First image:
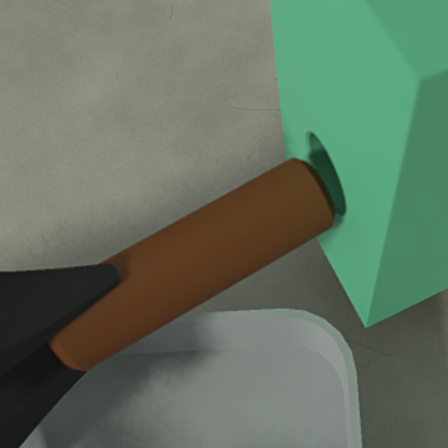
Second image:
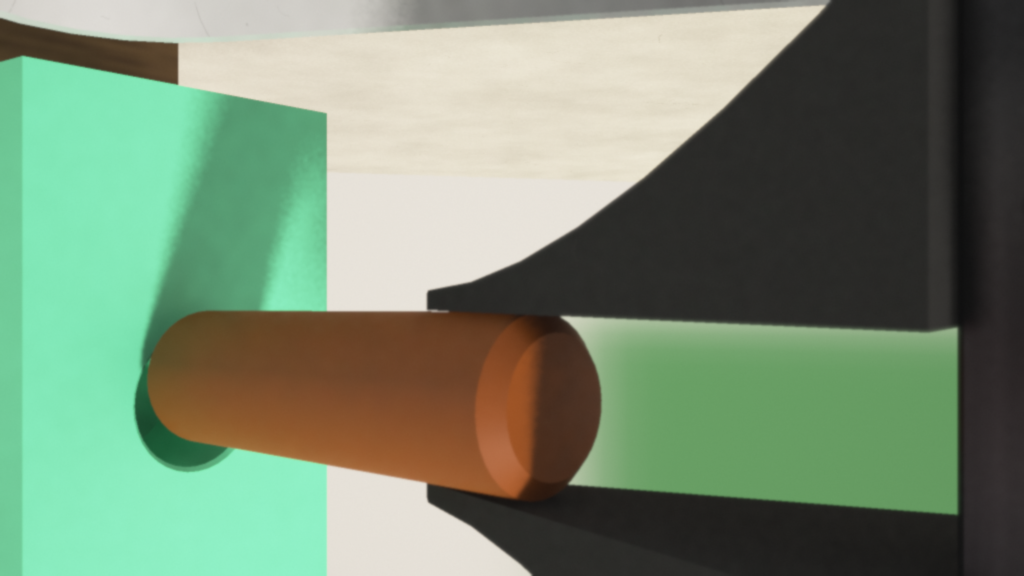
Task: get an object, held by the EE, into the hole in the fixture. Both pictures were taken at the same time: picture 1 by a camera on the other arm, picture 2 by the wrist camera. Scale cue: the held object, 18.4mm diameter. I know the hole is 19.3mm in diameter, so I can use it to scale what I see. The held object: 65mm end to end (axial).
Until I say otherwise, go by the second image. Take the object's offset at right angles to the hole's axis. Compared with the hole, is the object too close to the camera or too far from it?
Too close

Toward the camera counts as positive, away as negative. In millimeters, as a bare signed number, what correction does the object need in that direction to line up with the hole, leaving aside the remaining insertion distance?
-1.5

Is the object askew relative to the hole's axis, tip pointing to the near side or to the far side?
far side

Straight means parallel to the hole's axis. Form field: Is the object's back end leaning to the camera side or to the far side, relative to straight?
The back end leans 6° to the camera side.

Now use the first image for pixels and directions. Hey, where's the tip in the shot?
(318, 189)

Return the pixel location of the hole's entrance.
(325, 174)

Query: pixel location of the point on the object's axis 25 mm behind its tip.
(223, 243)

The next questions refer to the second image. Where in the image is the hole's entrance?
(198, 399)

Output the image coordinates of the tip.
(202, 375)

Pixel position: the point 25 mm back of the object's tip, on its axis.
(308, 384)

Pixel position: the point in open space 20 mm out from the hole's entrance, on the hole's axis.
(291, 410)

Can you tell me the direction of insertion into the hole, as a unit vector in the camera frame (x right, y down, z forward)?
[-0.80, 0.00, 0.59]

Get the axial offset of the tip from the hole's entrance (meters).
0.0021 m

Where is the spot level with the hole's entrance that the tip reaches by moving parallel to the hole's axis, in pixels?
(192, 374)

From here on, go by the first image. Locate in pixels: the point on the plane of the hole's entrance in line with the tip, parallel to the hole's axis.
(327, 185)
